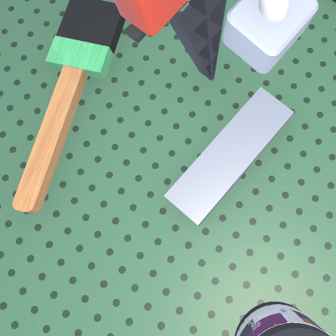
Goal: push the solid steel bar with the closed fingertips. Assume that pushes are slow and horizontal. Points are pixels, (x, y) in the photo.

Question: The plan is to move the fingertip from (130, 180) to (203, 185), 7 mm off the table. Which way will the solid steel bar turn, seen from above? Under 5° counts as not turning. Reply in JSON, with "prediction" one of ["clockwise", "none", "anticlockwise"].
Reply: {"prediction": "anticlockwise"}

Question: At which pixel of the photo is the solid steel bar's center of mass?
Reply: (230, 154)
